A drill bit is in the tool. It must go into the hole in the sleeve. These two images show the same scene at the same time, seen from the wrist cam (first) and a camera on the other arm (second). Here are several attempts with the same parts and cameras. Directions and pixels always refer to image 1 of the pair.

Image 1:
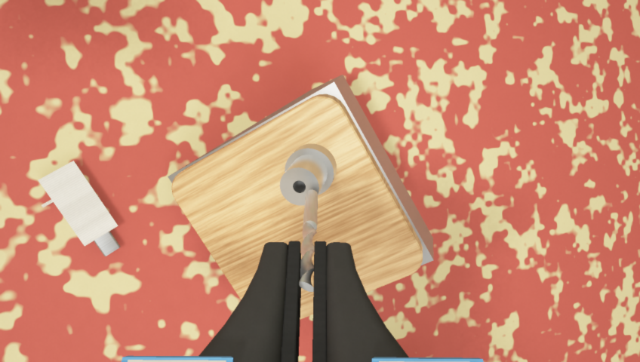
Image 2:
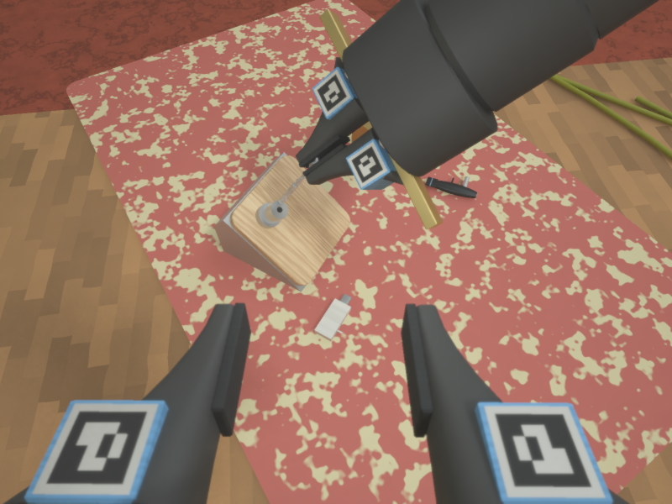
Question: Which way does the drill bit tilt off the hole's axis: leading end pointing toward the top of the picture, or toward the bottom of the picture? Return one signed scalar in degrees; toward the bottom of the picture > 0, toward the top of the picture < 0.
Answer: 0
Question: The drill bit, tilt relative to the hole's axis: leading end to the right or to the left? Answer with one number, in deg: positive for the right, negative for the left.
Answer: -11
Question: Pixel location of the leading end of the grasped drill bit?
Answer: [311, 195]
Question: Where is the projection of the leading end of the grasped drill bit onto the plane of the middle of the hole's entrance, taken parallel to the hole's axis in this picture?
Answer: [313, 191]

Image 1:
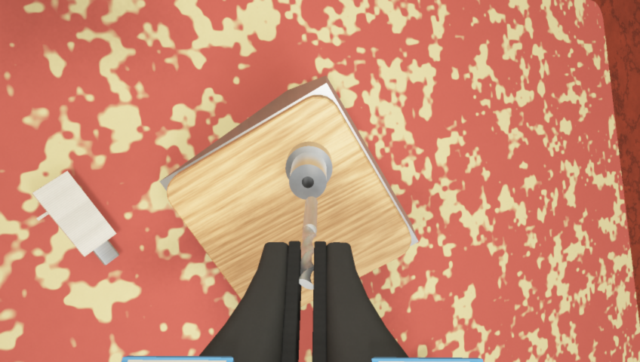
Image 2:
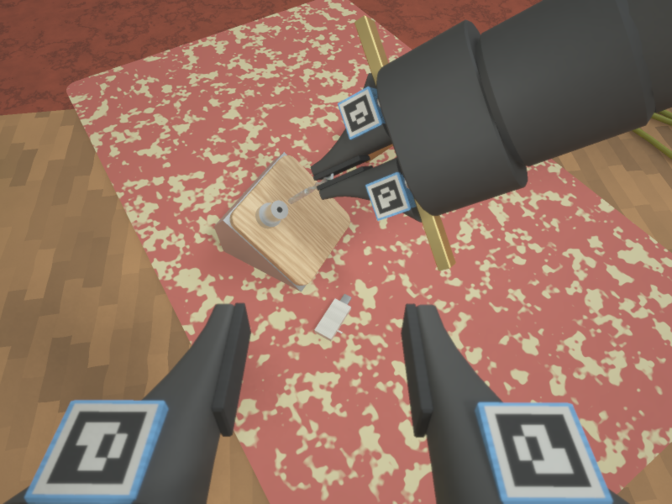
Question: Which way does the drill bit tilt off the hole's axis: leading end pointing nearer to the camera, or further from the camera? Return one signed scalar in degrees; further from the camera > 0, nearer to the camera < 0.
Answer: 3
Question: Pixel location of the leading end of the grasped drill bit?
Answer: [311, 201]
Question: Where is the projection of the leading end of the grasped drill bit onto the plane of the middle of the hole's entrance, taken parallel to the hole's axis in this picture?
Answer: [312, 185]

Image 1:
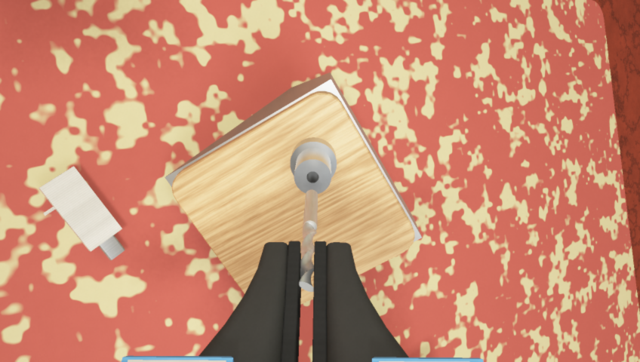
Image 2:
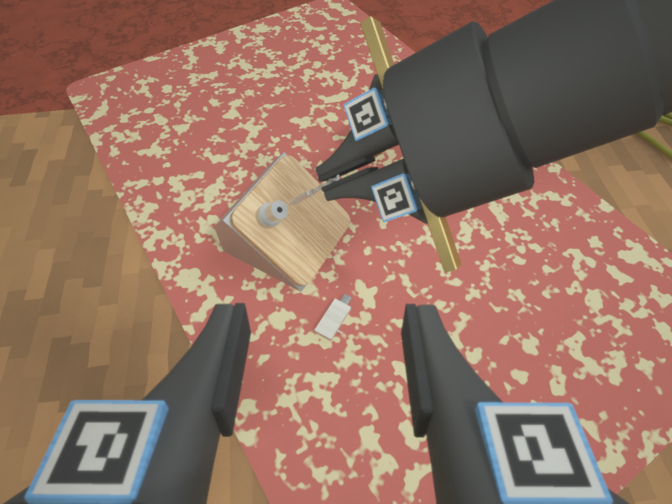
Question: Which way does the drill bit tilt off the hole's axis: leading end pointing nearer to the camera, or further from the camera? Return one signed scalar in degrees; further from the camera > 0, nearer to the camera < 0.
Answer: 0
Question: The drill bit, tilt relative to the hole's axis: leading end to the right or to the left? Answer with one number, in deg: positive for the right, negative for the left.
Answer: 0
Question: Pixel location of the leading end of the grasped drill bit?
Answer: [311, 195]
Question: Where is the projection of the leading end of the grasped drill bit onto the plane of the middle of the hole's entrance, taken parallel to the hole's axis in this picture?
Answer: [312, 177]

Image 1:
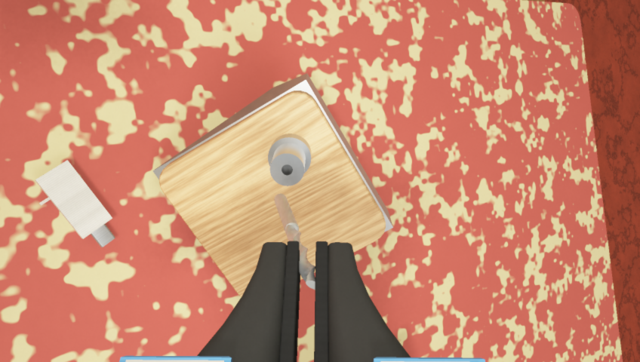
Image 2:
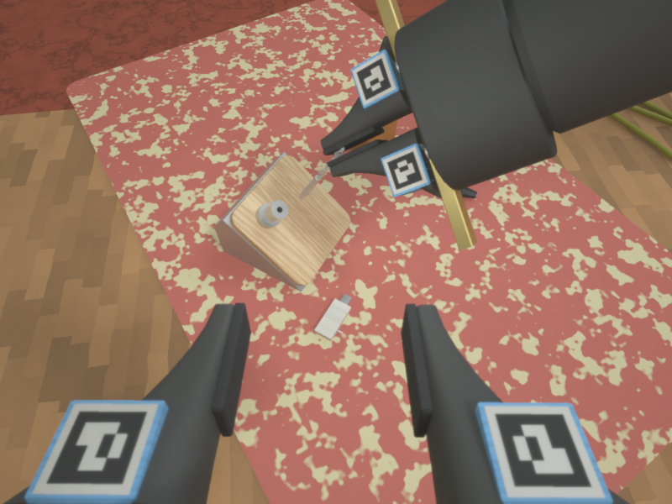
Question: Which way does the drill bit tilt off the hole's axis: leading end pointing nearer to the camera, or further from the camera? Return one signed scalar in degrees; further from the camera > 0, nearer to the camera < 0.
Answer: 4
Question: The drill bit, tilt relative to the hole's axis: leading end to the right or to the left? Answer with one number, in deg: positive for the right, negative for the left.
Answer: -11
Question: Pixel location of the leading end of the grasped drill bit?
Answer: [280, 199]
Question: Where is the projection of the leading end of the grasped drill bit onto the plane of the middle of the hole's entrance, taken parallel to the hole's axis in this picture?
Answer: [287, 166]
